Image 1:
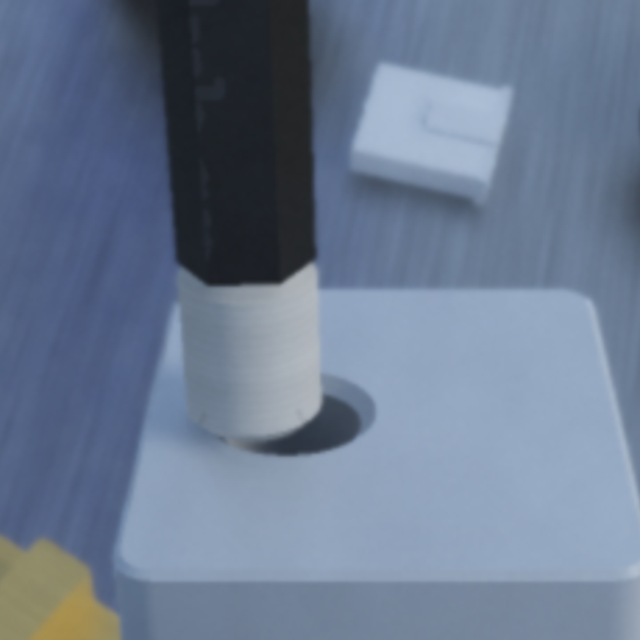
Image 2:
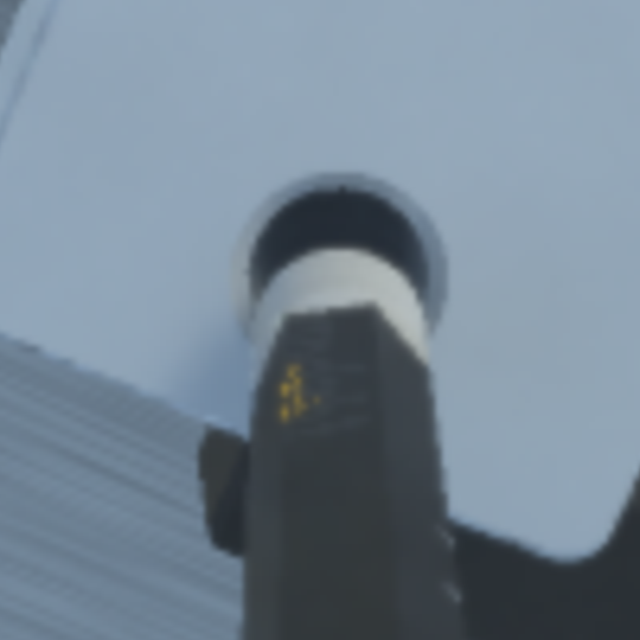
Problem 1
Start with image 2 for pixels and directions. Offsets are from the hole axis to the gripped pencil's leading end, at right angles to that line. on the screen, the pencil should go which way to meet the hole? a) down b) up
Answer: b
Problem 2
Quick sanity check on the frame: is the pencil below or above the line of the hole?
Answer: Below
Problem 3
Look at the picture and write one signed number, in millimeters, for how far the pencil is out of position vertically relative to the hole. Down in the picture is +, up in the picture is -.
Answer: +2.7 mm
